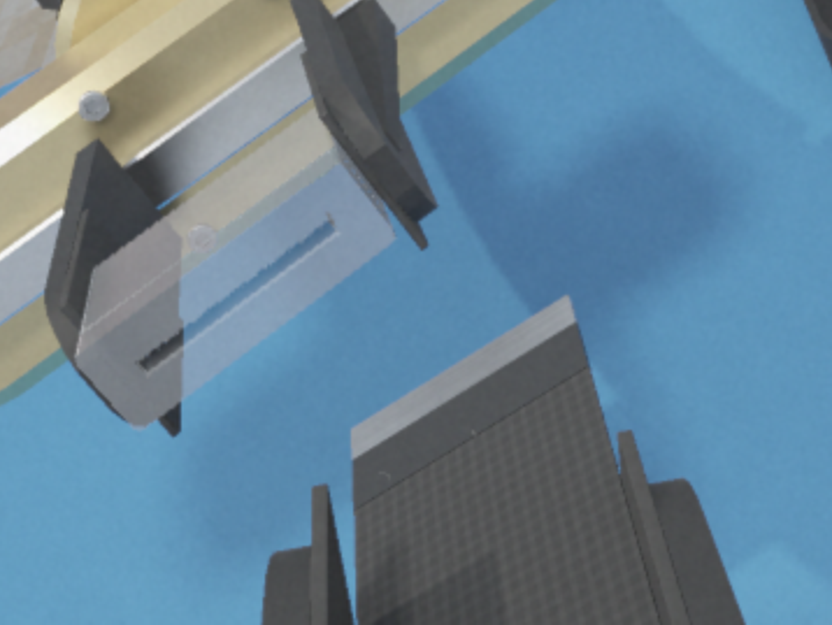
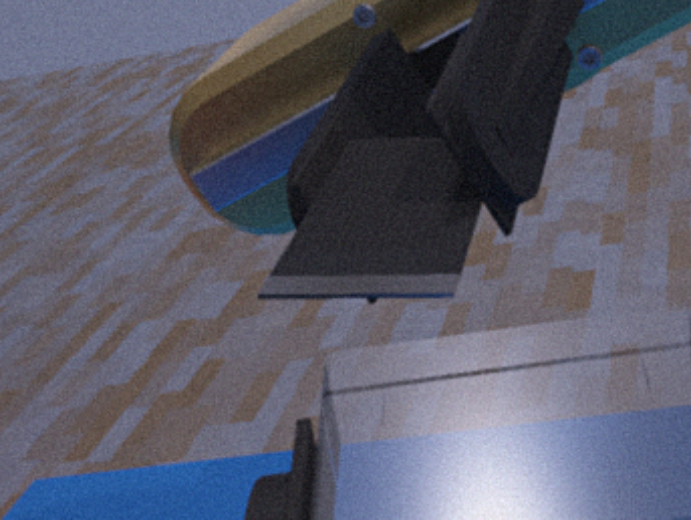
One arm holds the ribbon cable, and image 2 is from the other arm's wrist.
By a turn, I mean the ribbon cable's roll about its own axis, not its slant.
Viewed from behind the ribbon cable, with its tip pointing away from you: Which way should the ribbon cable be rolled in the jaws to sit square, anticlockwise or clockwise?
clockwise
